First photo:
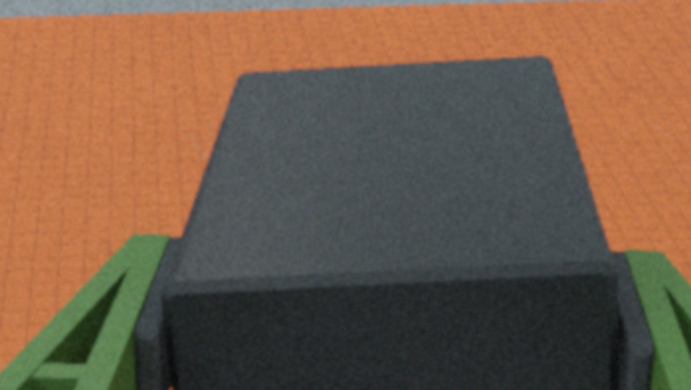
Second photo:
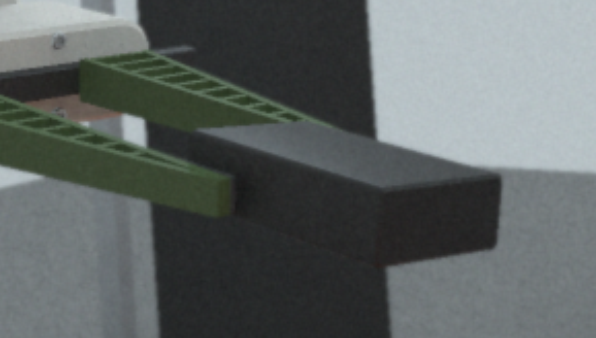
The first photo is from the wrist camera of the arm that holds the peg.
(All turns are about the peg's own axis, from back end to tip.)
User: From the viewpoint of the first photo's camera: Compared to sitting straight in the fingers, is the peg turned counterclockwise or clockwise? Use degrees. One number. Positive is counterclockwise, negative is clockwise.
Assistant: 5.0
